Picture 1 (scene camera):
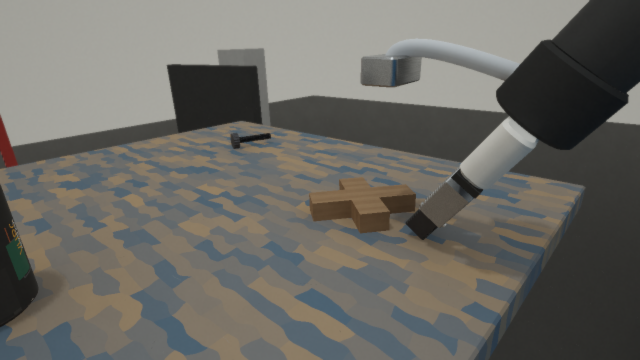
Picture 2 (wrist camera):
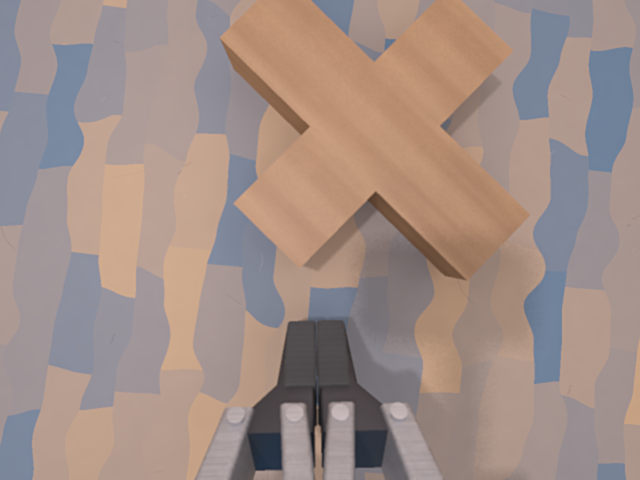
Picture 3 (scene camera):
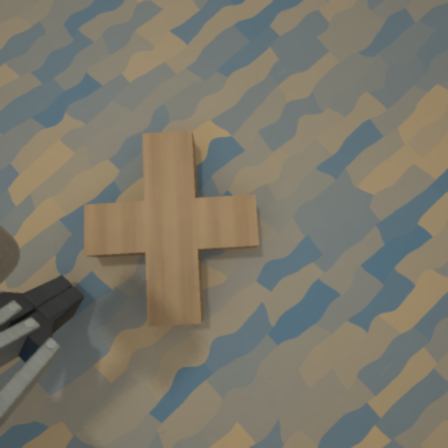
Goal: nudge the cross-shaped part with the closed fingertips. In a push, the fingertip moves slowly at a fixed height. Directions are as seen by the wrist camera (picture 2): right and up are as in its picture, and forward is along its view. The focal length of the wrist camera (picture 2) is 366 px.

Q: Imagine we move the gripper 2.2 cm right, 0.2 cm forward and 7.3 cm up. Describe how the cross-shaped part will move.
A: It slides along with almost no turn.

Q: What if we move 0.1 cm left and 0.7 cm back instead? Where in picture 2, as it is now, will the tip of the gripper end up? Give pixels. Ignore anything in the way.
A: [314, 348]

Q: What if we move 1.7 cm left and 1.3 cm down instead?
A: [268, 378]
